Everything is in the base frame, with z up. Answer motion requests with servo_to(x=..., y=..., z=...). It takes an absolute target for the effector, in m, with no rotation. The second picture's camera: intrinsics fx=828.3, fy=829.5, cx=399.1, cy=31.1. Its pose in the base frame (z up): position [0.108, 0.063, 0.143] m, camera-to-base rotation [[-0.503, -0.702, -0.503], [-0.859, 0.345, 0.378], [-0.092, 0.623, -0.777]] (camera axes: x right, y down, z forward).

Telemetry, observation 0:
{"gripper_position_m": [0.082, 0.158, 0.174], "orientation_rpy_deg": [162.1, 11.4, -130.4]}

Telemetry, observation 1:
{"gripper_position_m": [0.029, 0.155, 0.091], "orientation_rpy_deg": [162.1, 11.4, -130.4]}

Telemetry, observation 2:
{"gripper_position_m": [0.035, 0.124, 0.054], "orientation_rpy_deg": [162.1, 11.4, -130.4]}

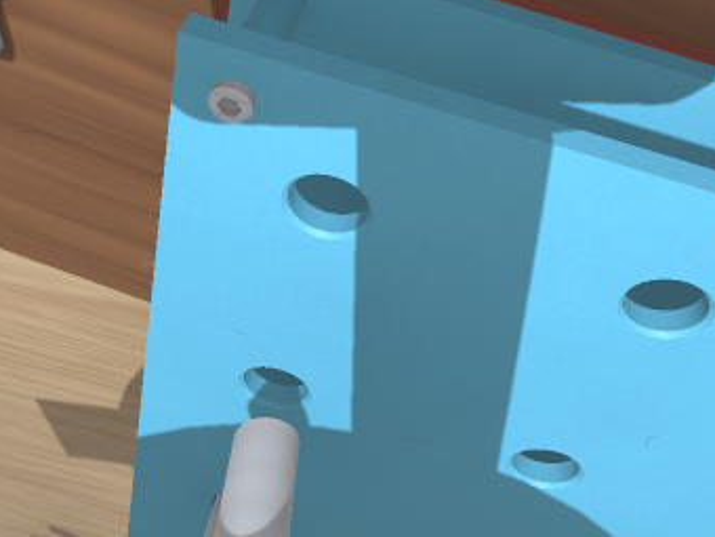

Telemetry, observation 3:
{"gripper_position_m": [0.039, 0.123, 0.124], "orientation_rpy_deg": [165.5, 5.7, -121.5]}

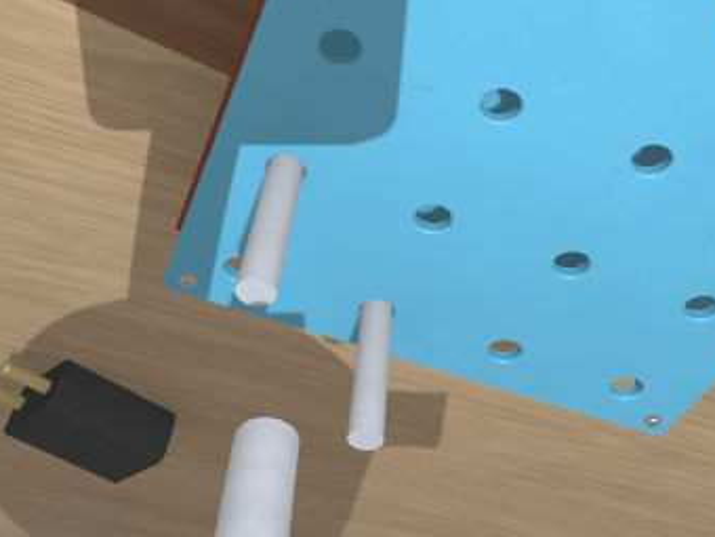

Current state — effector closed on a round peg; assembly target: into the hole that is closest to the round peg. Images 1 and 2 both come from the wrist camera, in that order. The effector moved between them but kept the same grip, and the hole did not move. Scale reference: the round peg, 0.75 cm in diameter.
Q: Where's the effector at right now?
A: [0.039, 0.123, 0.124]

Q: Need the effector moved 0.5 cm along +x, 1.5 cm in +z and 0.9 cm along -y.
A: servo_to(x=0.044, y=0.114, z=0.139)
